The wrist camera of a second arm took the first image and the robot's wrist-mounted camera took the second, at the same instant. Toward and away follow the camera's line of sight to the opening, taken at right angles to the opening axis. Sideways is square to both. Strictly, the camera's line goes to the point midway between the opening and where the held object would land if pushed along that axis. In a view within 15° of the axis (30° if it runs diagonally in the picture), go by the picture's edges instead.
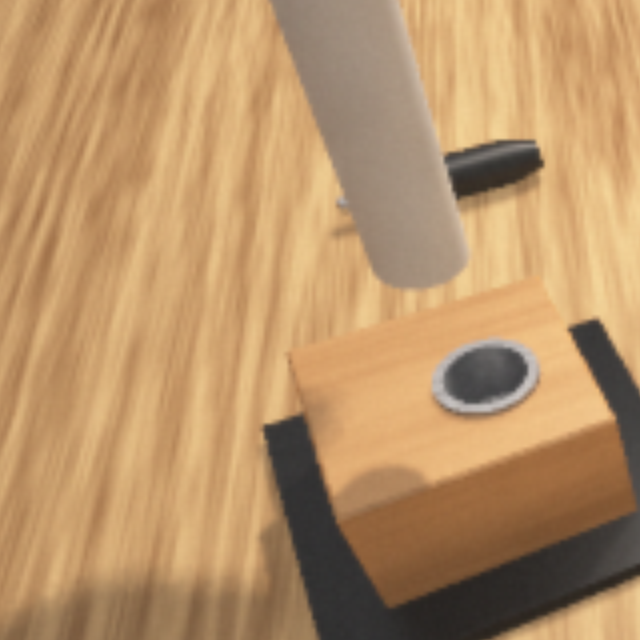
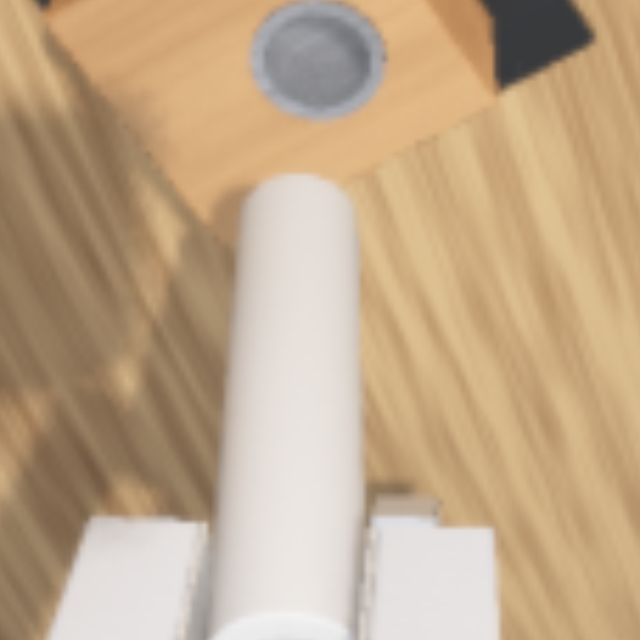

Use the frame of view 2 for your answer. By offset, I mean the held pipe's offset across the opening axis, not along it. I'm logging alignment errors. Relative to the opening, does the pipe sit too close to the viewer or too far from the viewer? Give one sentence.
It sits too far from the viewer.

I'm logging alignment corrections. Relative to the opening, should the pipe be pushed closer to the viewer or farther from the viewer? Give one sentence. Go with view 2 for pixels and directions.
It should be pushed closer to the viewer.

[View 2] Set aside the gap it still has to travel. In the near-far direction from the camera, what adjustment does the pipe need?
Move it nearer the camera.

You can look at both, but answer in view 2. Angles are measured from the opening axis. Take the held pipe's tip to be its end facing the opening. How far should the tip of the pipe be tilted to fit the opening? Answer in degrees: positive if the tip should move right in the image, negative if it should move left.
+3°

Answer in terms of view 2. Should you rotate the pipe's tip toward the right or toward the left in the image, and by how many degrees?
Toward the right, 3°

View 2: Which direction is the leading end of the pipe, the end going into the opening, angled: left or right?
left
